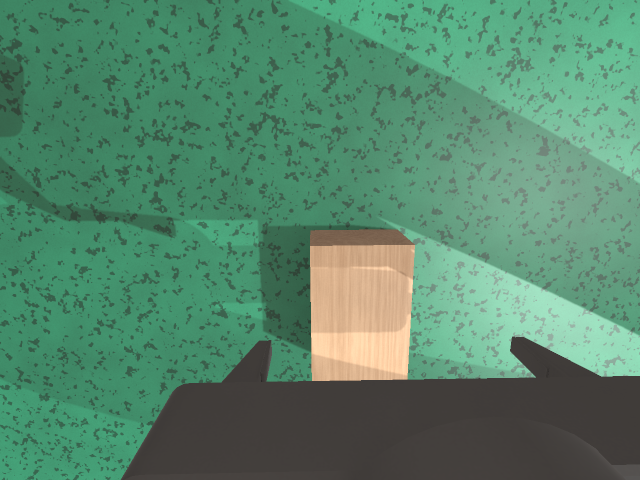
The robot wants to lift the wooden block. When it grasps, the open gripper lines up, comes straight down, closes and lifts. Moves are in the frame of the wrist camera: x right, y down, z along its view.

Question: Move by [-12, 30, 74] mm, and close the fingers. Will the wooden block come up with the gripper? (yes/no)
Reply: yes
